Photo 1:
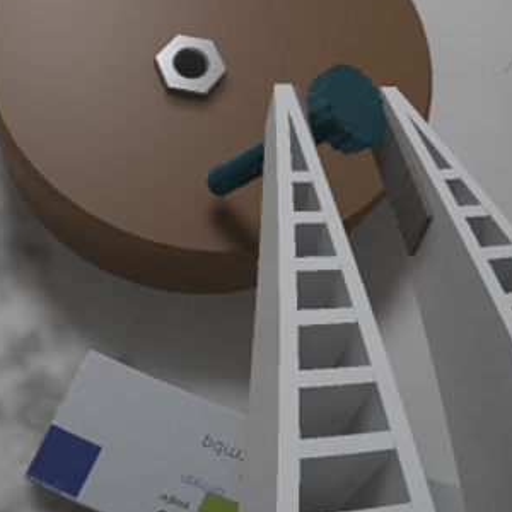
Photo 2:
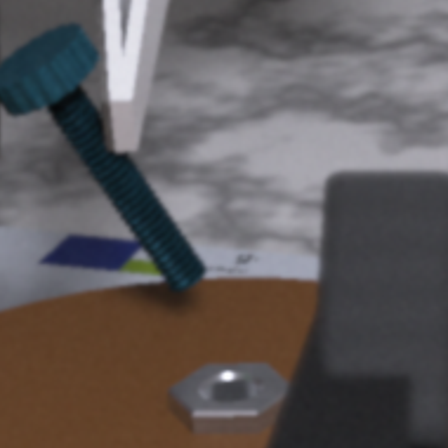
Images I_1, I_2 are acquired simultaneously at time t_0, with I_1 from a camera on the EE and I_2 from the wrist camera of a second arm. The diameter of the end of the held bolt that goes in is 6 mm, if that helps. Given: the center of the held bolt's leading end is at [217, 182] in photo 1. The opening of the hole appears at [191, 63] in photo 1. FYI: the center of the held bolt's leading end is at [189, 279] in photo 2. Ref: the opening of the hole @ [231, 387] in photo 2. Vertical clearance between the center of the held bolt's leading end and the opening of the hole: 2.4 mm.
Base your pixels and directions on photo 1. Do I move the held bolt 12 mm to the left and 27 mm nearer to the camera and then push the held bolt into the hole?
No. That move goes the wrong way. Swing the held bolt's top 26.2° to the left and 9.1° nearer to the camera, pivoting on its lower end. Move the held bolt 12 mm to the left and 27 mm further from the camera. Then slide it straight in.
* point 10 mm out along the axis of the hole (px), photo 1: [196, 38]
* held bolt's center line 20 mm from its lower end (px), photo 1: [283, 145]
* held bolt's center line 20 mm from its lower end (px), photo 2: [110, 165]
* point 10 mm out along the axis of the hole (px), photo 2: [225, 316]
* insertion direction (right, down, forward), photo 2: [0.02, 0.90, 0.43]
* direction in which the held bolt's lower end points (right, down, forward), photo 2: [0.48, 0.76, 0.44]
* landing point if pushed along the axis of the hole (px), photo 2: [191, 296]
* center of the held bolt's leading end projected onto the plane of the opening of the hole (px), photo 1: [215, 187]
